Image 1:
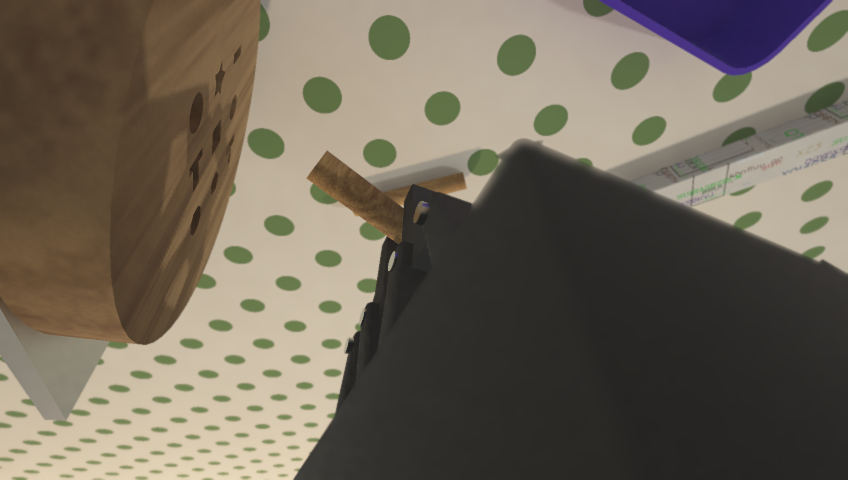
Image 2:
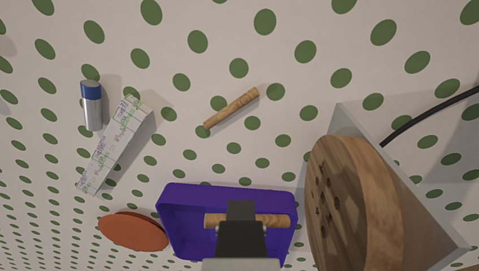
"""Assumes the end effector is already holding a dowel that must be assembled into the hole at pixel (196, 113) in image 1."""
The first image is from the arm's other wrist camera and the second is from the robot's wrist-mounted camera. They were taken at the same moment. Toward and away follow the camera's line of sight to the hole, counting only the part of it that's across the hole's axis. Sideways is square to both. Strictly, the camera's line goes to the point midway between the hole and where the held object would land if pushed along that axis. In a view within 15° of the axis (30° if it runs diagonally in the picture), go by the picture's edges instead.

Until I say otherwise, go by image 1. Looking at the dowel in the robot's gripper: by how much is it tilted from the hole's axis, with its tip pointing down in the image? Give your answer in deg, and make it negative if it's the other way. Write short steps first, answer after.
Tip at [316, 164]
20 mm back along its center line: [379, 210]
If it were straight, that would be at [390, 185]
The difference has a component of 27.0 px down in the image
At about 3.67 px/mm, that's 27.0 / 3.67 = 7.4 mm
Its rear end leans asin(7.4 / 20) = 22° that way, so its tip points up in the image
Answer: -22
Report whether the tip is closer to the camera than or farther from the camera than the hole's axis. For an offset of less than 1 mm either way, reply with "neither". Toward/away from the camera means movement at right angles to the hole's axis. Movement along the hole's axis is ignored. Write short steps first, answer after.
Image 1: tip at [316, 164], hole at [196, 113]
Image 2: tip at [286, 221], hole at [323, 232]
Let g be the gap along the axis, d the offset away from image 1's camera, and s the offset downward in image 1
s ≈ 3.6 mm
In image 1 it looks 27.3 mm out along the axis: 0.97 g + 0.24 d = 27.3
In image 2 it looks -5.2 mm across the axis (down is positive): -1.0 d + 0.07 s = -5.2
Solving: g = 26.8 mm, d = 5.5 mm
Answer: Farther
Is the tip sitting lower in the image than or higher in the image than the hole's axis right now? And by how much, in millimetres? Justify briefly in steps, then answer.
Tip at [316, 164], hole at [196, 113]
Gap along the axis ≈ 26.8 mm
Pushed straight in, it lands at [199, 131]
Its miss has a component of 16.4 px down in the image
Scale that way ≈ 4.51 px/mm
Offset = 16.4 / 4.51 = 3.6 mm
Answer: Lower, 3.6 mm
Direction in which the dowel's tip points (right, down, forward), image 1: [-0.76, -0.56, -0.32]
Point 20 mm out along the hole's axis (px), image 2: [295, 229]
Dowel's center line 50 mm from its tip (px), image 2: [220, 220]
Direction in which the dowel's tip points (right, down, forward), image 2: [0.95, 0.13, 0.29]
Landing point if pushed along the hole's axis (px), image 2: [324, 224]
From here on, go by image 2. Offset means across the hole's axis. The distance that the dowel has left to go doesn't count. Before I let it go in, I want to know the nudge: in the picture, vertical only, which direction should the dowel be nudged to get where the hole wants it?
Down
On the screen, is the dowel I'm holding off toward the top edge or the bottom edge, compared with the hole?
top
